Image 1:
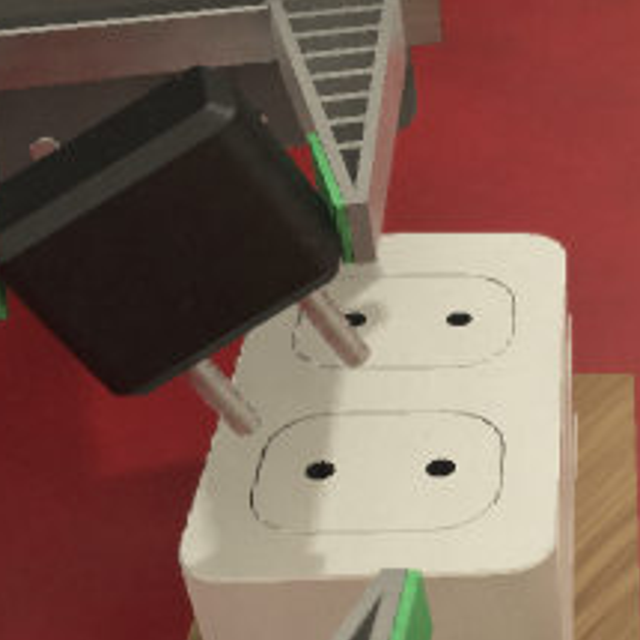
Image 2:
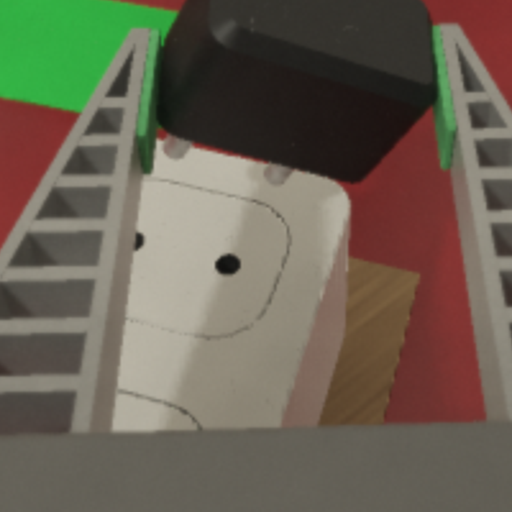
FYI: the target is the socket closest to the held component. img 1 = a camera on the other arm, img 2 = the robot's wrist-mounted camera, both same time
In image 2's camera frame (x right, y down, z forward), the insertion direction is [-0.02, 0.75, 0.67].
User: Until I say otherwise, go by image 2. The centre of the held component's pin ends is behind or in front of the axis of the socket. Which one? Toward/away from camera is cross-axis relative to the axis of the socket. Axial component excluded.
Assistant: behind
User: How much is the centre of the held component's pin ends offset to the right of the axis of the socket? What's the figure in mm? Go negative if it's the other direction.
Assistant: 9.7
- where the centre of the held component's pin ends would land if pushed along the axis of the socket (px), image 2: (230, 233)
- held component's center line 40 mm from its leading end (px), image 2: (323, 27)
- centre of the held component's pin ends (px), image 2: (224, 163)
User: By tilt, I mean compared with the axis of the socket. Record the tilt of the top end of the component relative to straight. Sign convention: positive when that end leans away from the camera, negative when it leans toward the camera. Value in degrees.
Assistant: -11°
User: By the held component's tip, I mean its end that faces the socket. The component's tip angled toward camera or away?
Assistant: away
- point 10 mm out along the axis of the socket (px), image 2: (174, 219)
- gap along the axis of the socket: 20.0 mm
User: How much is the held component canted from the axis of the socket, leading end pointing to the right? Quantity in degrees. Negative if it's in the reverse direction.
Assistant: -24
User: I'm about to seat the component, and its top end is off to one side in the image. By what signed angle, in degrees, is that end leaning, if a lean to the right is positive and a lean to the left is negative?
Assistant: 24°
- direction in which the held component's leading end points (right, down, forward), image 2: [-0.44, 0.60, 0.66]
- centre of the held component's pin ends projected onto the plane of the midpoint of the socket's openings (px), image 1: (327, 497)
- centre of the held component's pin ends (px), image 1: (305, 393)
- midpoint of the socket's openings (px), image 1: (380, 469)
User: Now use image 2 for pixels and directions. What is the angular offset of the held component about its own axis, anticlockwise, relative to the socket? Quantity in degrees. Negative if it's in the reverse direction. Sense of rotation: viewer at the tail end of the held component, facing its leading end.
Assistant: 17
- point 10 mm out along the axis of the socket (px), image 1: (372, 419)
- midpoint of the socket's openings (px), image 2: (179, 252)
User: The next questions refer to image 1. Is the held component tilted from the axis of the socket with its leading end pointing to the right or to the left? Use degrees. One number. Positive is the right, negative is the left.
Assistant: 26
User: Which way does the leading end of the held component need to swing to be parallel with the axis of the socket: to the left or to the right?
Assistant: left
